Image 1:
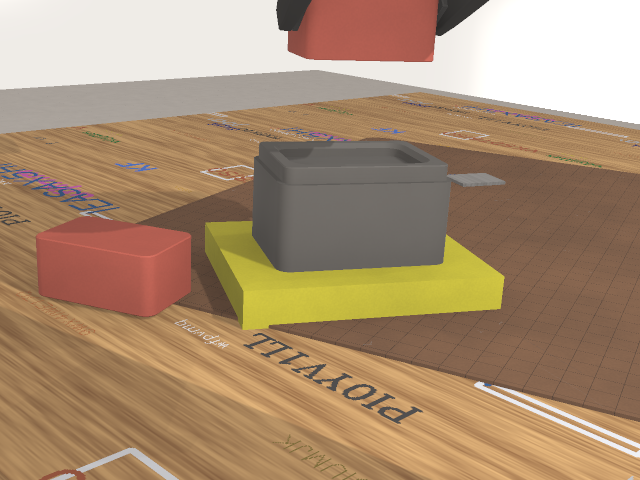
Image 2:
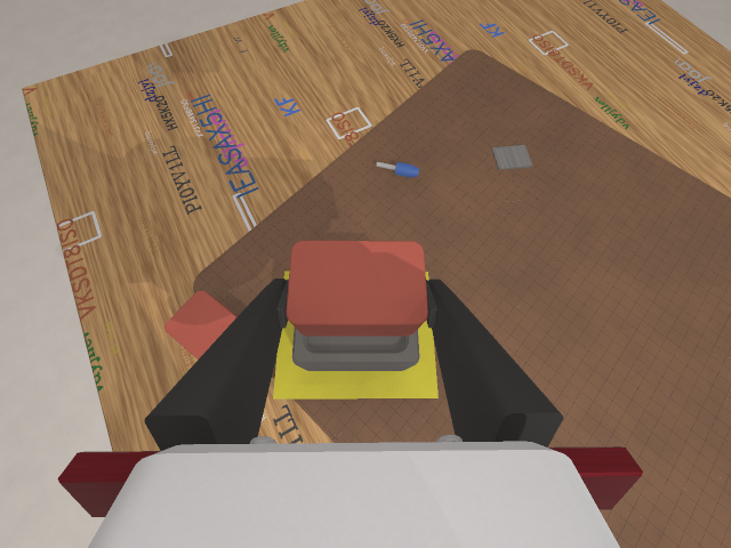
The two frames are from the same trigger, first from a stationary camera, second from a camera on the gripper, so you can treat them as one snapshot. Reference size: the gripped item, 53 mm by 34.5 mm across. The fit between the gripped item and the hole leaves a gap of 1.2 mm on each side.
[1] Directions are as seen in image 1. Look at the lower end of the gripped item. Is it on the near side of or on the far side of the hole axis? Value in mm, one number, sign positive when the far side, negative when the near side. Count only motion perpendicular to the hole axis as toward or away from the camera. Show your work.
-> Image 1: leading end at [359, 56], hole at [350, 152]
Image 2: leading end at [357, 298], hole at [356, 316]
Let g be the gap along the axis, d the offset away from image 1's camera, and s the offset to the right in image 1
s ≈ 0.9 mm
In image 1 it looks 38.8 mm out along the axis: 0.98 g + 0.2 d = 38.8
In image 2 it looks 8.4 mm out along the axis: 0.23 g + 0.91 d - 0.34 s = 8.4
Solving: g = 39.7 mm, d = -0.5 mm
=> -0.5

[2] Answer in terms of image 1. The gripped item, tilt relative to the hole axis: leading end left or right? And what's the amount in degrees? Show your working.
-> Leading end at [359, 56]
20 mm back along its center line: [362, 4]
If it were straight, that would be at [362, 4]
The difference has a component of 0.1 px left
At about 2.53 px/mm, that's 0.1 / 2.53 = 0.0 mm
Its upper end leans asin(0.0 / 20) = 0° that way
=> 0 degrees

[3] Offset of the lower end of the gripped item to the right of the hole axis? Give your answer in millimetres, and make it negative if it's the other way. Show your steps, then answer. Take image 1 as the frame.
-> Leading end at [359, 56], hole at [350, 152]
Gap along the axis ≈ 39.7 mm
Pushed straight in, it lands at [353, 153]
Its miss has a component of 2.2 px right
Scale that way ≈ 2.4 px/mm
Offset = 2.2 / 2.4 = 0.9 mm
=> 0.9

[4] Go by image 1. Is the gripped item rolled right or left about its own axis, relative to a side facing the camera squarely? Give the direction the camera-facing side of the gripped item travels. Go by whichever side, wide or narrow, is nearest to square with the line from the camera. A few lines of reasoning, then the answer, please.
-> Across its leading end, its midline runs from [296, 54] to [419, 57]
Square to the camera, that would run from [294, 52] to [424, 59]
So it's rolled about 19° right
=> right
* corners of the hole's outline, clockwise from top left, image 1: [275, 144], [396, 143], [429, 161], [298, 163]
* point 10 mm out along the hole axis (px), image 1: [352, 129]
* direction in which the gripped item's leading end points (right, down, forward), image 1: [-0.05, 0.95, 0.30]
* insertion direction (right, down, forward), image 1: [-0.05, 0.95, 0.30]
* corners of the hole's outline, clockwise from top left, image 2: [309, 286], [403, 286], [406, 349], [305, 349]
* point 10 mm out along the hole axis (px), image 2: [356, 312]
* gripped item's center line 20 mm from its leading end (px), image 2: [357, 283]
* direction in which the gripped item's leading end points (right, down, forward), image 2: [-0.02, 0.36, 0.93]
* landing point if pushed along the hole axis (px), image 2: [357, 317]

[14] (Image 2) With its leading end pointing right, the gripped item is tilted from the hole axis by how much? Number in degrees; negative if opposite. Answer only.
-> 0
